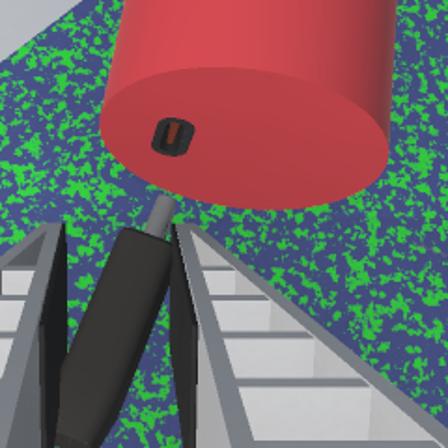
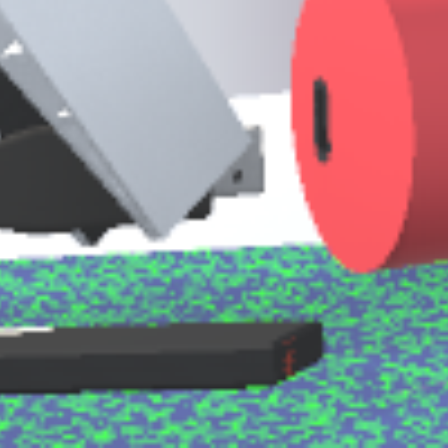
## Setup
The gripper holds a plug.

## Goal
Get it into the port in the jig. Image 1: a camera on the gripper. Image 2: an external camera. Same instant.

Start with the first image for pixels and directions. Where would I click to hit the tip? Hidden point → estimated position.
(165, 207)
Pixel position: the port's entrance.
(172, 137)
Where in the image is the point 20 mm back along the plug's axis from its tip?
(111, 341)
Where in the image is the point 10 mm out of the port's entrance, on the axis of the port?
(161, 204)
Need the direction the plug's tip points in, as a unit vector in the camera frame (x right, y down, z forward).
[0.36, -0.83, 0.42]
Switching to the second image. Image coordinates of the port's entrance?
(321, 120)
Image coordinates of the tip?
(262, 159)
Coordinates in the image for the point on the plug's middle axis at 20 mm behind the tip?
(99, 175)
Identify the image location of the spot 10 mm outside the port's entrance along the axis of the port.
(247, 128)
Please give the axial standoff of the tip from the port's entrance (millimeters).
9
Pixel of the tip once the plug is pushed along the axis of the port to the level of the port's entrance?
(326, 152)
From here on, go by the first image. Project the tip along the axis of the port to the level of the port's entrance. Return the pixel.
(175, 151)
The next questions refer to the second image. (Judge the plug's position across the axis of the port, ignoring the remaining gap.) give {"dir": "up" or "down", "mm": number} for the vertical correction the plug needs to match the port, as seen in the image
{"dir": "up", "mm": 4}
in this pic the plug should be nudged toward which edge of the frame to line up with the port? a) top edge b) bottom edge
a
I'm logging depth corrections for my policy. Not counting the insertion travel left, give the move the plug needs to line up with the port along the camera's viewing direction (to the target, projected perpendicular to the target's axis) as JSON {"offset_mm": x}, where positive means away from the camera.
{"offset_mm": 1}
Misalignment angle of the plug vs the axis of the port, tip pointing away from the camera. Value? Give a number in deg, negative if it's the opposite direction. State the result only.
-11
